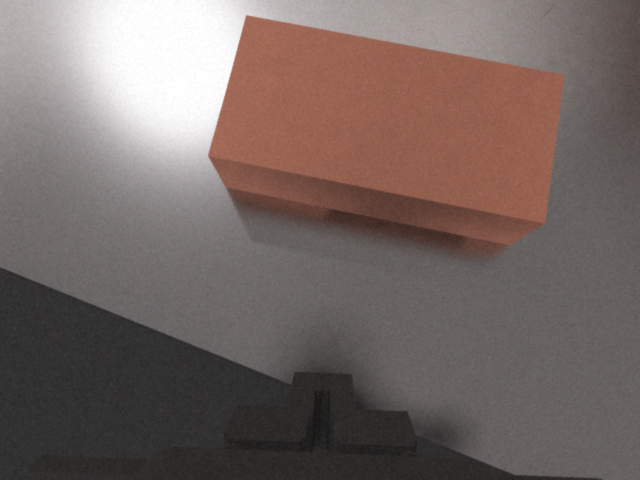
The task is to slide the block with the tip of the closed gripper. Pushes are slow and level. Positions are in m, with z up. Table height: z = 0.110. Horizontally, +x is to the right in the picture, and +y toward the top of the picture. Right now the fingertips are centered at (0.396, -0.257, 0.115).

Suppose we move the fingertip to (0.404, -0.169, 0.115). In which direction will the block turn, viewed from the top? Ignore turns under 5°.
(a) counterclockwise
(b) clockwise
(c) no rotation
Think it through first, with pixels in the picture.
The push goes from (322, 399) to (347, 115).
In the picture, it goes mostly up.
The center of mass is at (383, 134). Projected to the push's height, it's at (380, 146).
The push's line passes left of the center of mass.
Pushing up, left of the center of mass, turns it clockwise.
Answer: b
